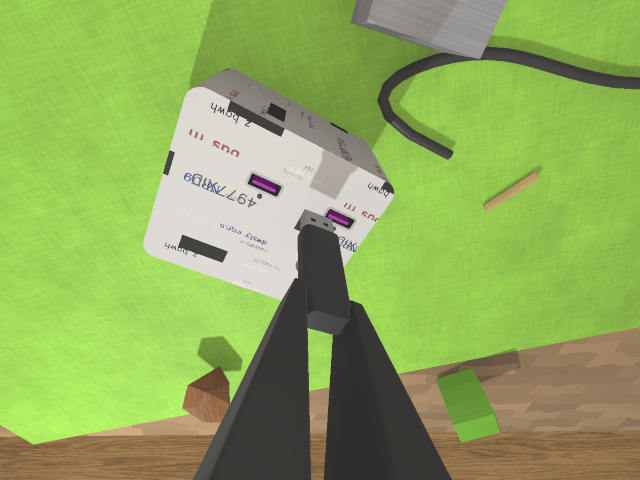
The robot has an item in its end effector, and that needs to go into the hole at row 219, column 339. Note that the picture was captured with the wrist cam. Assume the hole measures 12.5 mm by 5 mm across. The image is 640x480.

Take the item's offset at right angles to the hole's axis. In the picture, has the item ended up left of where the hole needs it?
Yes
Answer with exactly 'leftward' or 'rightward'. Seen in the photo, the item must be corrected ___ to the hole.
rightward
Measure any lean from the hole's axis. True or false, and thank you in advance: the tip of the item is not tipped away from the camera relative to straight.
True
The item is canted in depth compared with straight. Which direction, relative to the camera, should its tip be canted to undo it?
Away from the camera
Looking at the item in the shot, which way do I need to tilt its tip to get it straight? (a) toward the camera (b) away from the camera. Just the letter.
b
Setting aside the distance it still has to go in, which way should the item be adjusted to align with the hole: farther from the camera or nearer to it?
Farther
